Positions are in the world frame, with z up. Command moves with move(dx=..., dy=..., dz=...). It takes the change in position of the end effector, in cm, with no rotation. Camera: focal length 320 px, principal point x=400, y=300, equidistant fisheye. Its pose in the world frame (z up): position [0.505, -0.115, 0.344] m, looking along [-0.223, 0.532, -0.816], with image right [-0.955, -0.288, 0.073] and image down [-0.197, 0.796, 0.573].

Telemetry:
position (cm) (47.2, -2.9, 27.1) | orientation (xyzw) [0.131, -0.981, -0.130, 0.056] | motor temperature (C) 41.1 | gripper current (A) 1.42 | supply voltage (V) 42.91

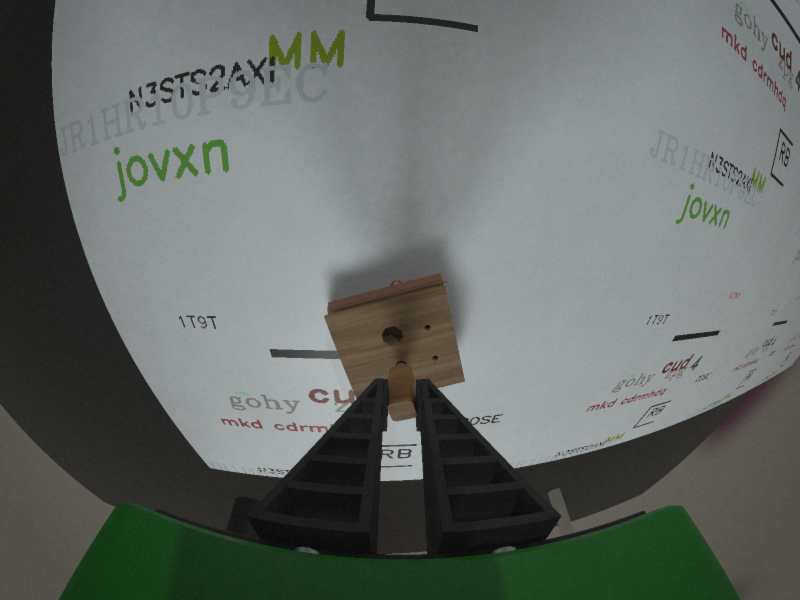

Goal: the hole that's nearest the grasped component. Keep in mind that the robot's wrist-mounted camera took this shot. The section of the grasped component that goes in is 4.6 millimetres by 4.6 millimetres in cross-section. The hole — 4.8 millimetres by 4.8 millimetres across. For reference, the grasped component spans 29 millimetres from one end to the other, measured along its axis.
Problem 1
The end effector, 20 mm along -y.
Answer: move(dx=0.0, dy=-2.0, dz=0.0)
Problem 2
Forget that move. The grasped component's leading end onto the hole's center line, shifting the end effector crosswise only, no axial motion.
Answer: move(dx=0.0, dy=0.0, dz=0.0)
